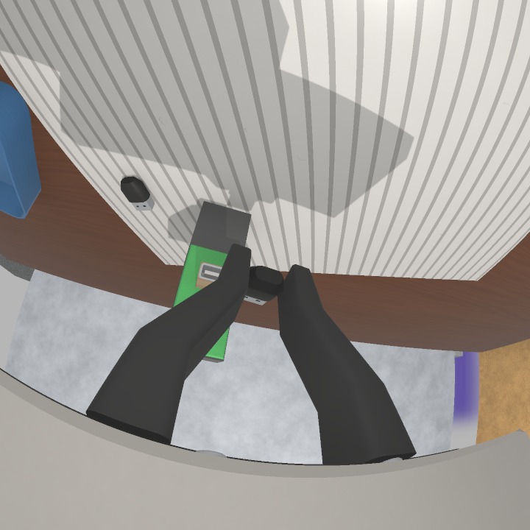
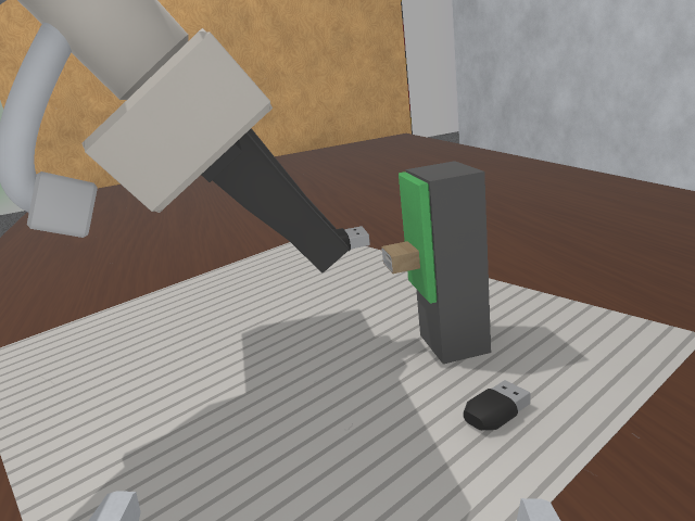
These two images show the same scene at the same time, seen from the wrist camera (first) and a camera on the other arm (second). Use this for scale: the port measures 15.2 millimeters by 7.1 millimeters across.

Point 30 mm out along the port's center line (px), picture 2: [333, 270]
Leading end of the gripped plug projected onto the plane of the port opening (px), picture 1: [247, 298]
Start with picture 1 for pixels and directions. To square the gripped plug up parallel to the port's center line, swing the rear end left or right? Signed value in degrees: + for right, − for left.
0.0
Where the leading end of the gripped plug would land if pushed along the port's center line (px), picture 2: [375, 233]
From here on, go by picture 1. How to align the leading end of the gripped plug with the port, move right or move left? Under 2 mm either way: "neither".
Left
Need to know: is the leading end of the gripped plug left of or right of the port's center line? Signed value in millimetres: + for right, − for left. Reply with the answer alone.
18.4
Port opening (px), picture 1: [215, 273]
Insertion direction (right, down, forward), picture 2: [0.97, -0.19, 0.16]
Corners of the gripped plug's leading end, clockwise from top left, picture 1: [238, 285], [265, 293], [262, 305], [235, 297]
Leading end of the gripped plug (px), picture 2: [366, 235]
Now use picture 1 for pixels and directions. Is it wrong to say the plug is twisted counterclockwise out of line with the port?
Yes
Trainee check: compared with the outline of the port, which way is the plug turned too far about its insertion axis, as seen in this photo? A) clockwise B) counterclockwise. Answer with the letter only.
A
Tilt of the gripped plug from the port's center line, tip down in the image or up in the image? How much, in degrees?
0.0°
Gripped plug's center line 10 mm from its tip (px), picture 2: [349, 238]
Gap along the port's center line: 5.4 mm
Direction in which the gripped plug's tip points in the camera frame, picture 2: [0.97, -0.19, 0.16]
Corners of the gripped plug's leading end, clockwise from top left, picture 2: [362, 225], [369, 234], [370, 245], [363, 236]
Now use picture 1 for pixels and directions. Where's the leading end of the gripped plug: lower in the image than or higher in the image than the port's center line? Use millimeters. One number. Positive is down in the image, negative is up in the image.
12.0
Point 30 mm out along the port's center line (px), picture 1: [225, 249]
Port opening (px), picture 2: [387, 259]
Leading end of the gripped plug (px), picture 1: [250, 295]
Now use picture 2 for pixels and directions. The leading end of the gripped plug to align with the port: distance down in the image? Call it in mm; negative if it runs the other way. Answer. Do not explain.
15.5
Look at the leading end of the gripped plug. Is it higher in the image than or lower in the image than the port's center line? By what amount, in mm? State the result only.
15.5 mm higher
